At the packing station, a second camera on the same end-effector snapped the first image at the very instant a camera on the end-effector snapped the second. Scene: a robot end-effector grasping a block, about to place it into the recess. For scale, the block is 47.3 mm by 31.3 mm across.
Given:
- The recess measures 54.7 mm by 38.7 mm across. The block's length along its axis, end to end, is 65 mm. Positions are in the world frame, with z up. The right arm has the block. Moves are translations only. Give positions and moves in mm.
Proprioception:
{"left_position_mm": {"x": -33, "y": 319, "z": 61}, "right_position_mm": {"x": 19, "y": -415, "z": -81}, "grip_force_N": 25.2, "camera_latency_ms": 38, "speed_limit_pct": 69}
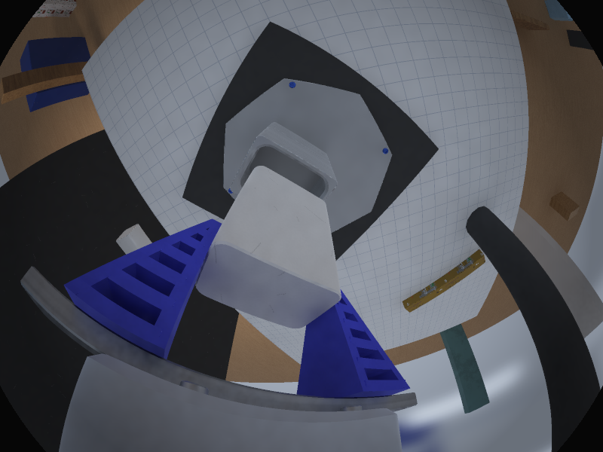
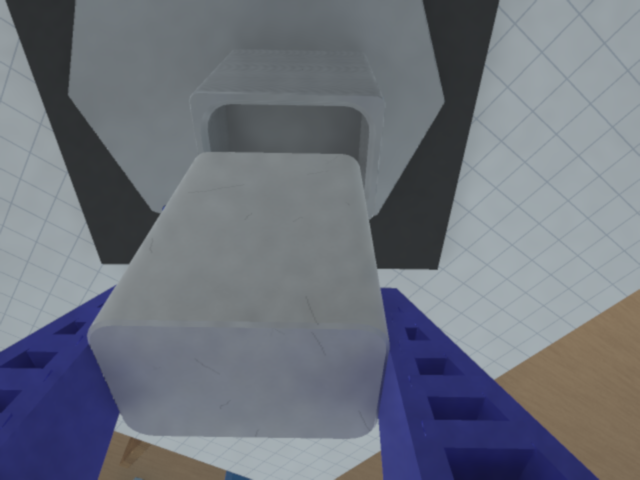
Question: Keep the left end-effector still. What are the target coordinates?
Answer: {"x": -33, "y": 319, "z": 61}

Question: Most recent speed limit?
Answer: 69%
